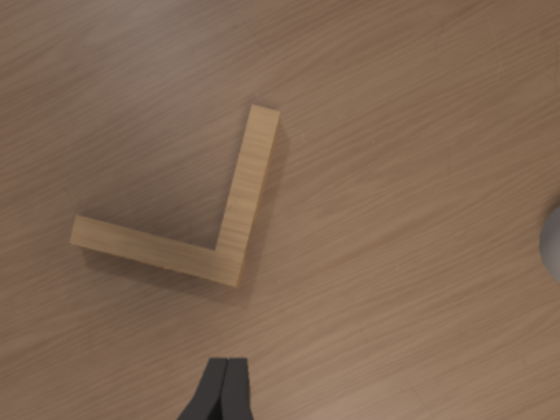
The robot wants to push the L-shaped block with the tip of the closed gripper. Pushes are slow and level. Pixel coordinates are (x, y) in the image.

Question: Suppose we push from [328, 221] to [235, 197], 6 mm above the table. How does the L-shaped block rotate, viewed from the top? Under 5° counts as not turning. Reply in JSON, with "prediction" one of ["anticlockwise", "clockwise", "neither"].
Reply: {"prediction": "anticlockwise"}
